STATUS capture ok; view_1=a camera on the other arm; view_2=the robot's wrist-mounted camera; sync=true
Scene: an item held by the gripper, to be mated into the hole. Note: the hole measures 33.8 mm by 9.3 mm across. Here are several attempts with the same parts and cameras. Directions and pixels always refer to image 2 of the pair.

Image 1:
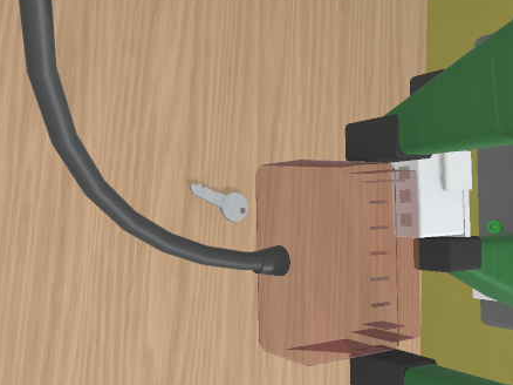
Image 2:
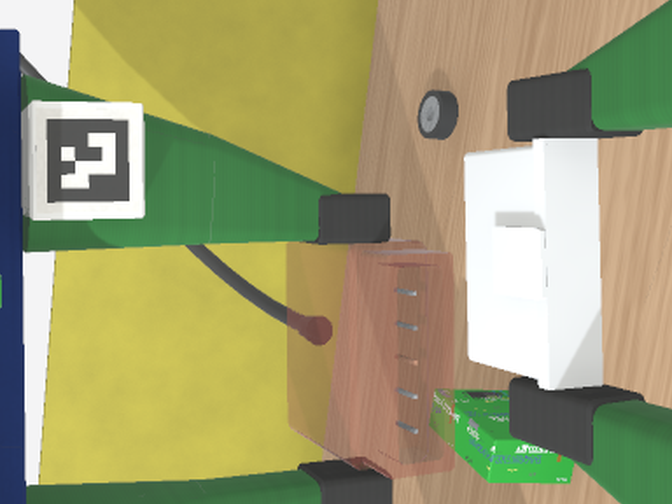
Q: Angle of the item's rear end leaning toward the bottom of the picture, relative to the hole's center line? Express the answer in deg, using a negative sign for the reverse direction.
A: -0.6
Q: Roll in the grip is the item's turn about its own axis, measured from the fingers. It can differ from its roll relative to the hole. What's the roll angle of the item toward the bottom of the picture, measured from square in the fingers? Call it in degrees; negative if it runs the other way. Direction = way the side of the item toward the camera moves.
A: 0.0
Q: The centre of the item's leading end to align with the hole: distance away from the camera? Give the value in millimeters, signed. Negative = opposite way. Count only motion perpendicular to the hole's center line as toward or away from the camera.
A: 0.0
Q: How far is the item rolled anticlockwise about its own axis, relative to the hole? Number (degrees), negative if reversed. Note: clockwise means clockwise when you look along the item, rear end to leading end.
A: 0.0
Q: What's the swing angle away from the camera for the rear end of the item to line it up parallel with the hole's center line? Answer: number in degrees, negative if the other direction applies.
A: 3.3
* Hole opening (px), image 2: (421, 364)
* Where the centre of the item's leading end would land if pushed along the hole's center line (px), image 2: (443, 250)
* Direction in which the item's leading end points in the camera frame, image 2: [-0.26, 0.02, 0.97]
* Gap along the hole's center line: 10.9 mm

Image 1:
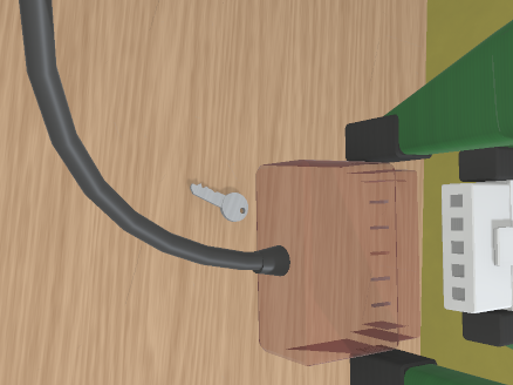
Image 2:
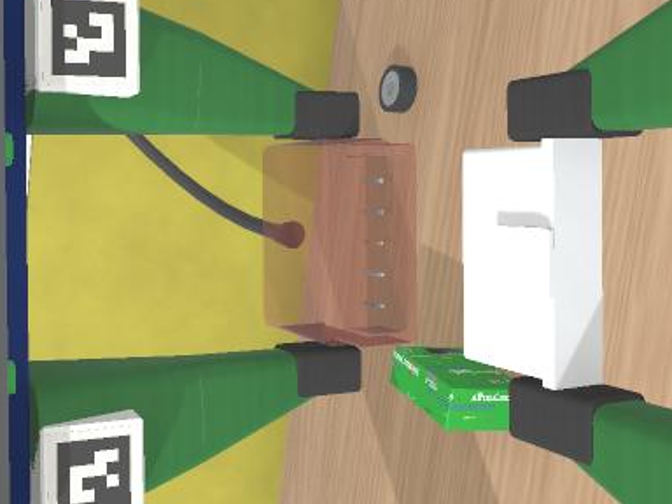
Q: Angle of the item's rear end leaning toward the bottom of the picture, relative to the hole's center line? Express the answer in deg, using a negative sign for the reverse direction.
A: 0.0
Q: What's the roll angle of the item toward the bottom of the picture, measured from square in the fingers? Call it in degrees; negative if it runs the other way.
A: 0.0
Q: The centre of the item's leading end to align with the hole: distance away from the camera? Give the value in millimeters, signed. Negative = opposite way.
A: 0.0
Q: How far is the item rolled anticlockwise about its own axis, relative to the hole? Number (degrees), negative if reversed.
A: 0.0
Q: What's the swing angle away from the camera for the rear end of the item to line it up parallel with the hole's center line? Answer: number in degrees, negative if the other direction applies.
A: 0.0
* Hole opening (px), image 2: (387, 244)
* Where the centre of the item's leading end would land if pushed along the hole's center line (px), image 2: (387, 244)
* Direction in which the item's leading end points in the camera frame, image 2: [-0.35, -0.01, 0.94]
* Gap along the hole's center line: 24.5 mm

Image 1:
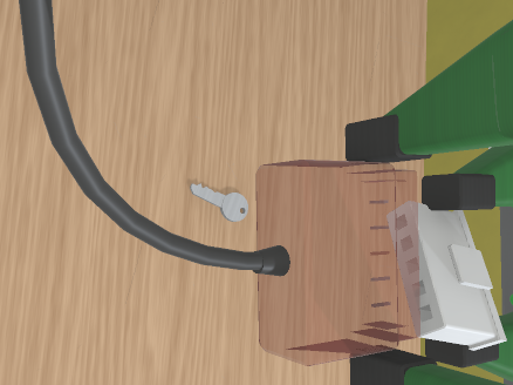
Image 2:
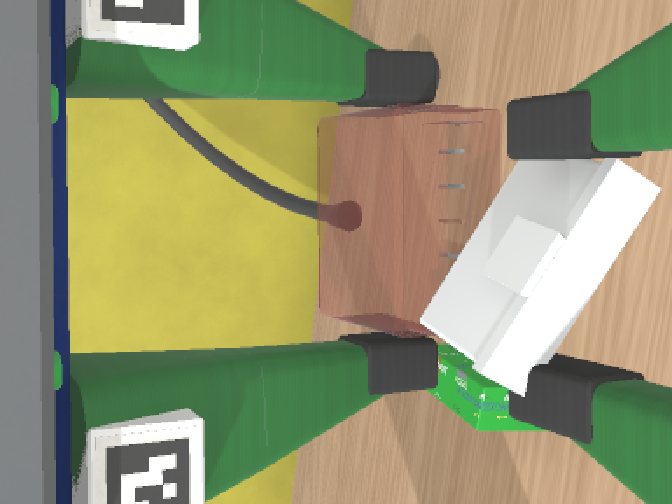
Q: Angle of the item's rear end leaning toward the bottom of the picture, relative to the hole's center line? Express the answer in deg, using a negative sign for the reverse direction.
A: 13.5
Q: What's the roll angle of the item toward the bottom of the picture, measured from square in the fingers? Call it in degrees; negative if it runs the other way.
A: -28.3
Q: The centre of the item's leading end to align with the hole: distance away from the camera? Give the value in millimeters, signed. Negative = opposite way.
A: 0.7
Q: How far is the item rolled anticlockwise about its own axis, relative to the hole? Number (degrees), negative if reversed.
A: -27.4
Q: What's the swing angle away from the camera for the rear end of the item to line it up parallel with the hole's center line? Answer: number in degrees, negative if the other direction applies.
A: 7.2
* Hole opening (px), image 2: (469, 221)
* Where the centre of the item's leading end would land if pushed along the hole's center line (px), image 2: (465, 242)
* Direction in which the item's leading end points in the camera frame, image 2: [-0.21, -0.23, 0.95]
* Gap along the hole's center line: 5.7 mm

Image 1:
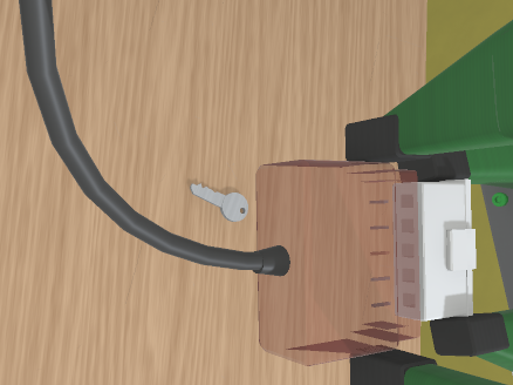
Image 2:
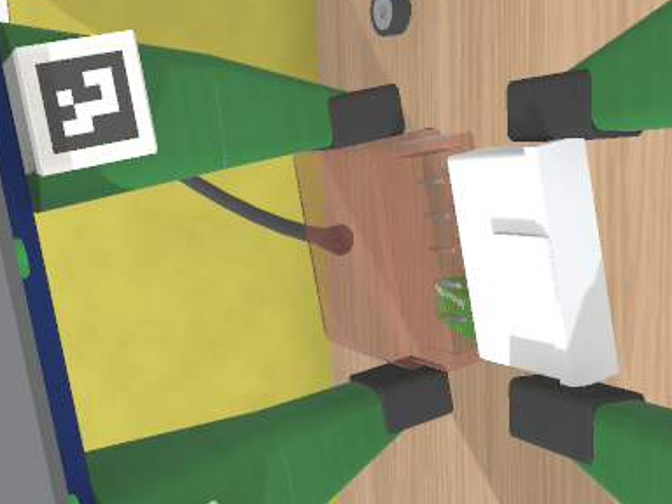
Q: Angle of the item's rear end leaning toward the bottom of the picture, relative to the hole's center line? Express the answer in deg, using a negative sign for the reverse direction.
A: 0.2
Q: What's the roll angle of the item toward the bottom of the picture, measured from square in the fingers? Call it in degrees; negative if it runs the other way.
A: 11.3
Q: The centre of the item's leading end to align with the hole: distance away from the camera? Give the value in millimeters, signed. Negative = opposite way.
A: 0.1
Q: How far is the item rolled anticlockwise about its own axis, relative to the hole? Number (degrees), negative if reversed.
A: 0.0
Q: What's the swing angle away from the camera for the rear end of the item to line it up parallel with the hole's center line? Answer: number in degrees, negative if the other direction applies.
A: -0.3
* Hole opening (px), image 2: (459, 251)
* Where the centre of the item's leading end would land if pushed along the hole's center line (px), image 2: (459, 250)
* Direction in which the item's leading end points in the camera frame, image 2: [-0.36, -0.01, 0.93]
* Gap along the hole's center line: 5.3 mm
